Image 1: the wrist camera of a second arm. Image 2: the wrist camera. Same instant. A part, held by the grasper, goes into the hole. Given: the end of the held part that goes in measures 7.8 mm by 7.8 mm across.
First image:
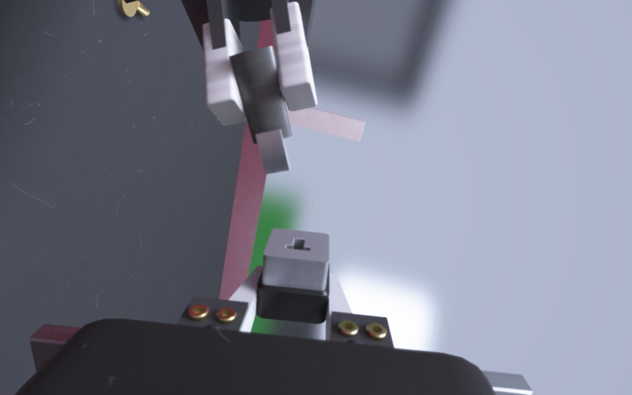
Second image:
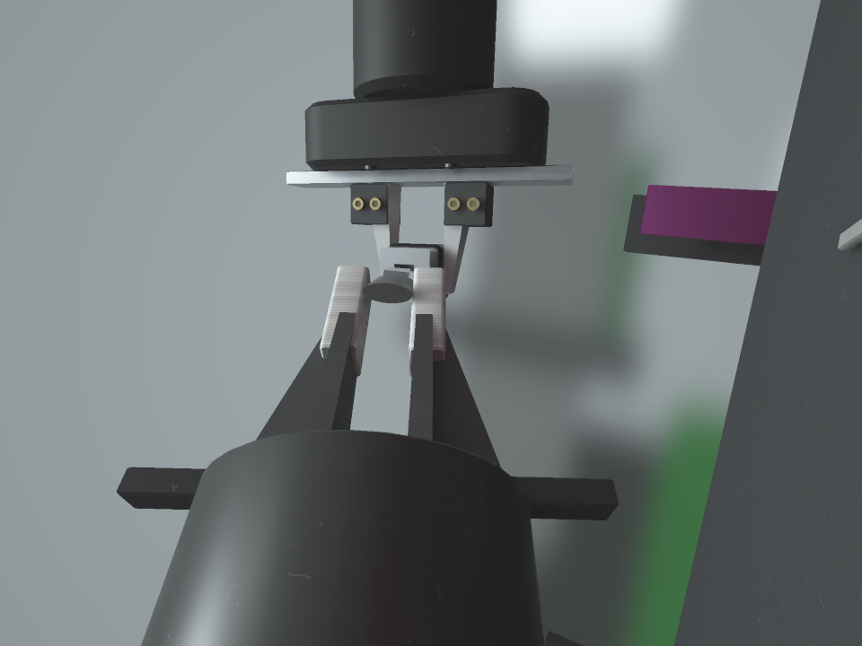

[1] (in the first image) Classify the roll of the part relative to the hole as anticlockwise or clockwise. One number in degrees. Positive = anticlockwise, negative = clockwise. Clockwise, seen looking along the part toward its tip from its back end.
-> -4
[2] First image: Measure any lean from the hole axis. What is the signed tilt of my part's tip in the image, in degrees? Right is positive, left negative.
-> 18°
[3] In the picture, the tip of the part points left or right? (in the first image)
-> right
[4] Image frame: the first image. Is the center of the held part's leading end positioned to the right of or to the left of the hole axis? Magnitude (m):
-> Left, 0.0082 m
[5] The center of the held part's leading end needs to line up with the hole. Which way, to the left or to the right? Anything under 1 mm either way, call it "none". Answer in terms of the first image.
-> Right
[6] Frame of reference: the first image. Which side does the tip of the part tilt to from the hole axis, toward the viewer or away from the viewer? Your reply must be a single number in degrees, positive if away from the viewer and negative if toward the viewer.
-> -2
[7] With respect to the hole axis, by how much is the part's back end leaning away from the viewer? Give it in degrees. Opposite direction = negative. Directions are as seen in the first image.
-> +2
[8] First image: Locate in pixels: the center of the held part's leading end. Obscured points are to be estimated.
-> (280, 169)
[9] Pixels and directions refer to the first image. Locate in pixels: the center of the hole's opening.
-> (298, 243)
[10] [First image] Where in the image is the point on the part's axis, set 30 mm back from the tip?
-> (256, 74)
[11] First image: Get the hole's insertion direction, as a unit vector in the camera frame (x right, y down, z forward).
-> [-0.10, 0.94, 0.32]
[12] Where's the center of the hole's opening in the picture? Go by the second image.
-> (404, 274)
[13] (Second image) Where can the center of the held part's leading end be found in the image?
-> (398, 279)
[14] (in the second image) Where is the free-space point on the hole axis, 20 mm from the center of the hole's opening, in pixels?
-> (383, 278)
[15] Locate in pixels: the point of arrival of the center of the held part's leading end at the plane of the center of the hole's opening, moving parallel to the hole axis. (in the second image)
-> (423, 274)
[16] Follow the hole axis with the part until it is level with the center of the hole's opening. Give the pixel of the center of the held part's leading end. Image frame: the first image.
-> (275, 242)
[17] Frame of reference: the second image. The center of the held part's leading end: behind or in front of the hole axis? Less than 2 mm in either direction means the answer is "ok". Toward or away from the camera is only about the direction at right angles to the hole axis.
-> In front
